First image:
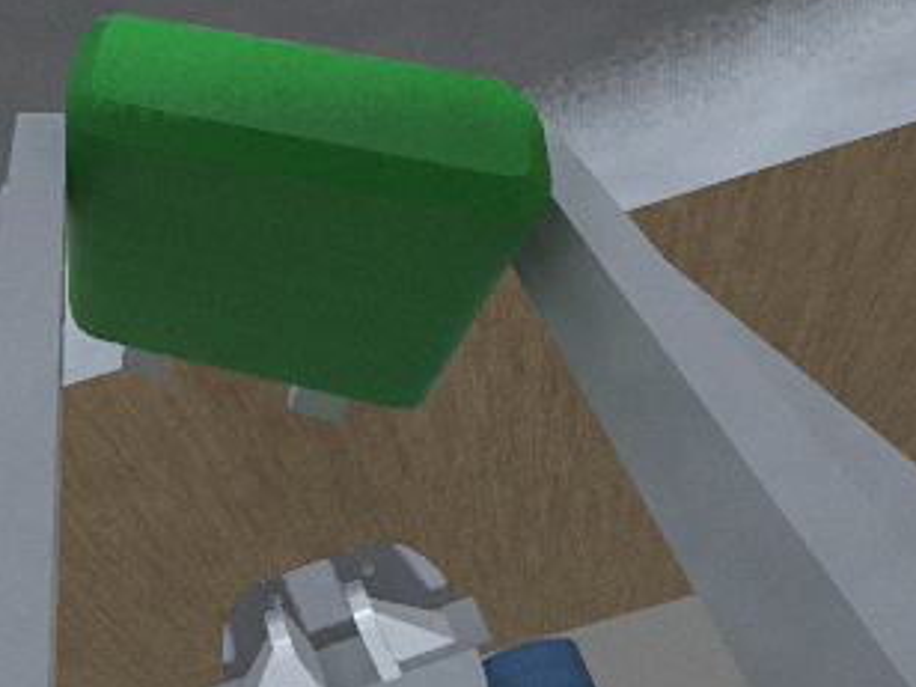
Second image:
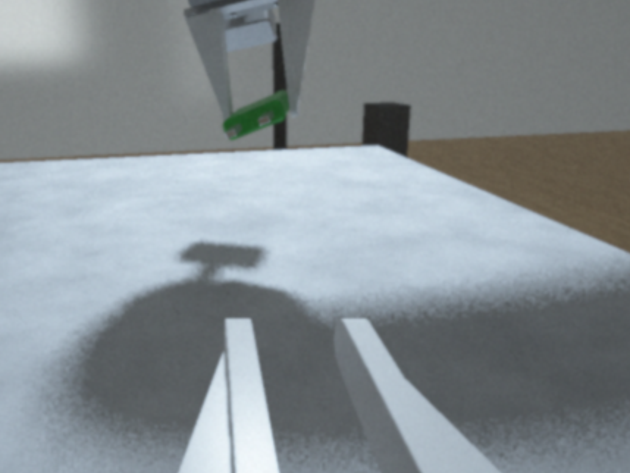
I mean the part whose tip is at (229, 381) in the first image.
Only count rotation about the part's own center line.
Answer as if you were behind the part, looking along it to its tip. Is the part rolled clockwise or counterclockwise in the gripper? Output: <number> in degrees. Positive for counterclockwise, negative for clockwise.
-13
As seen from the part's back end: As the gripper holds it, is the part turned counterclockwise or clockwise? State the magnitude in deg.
13 degrees clockwise
